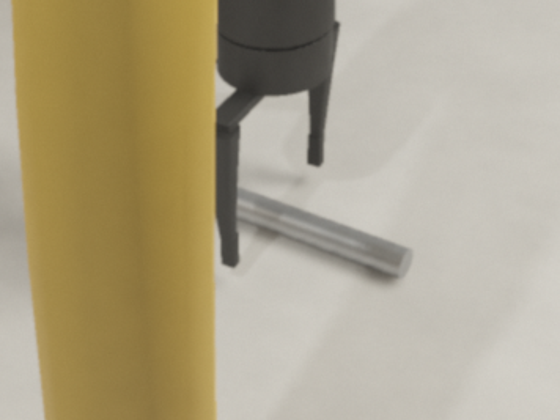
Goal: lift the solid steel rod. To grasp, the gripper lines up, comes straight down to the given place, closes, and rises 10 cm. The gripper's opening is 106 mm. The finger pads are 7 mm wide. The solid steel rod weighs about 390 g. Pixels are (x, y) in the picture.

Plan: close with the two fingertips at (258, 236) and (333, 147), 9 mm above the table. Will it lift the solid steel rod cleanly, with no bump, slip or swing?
Yes
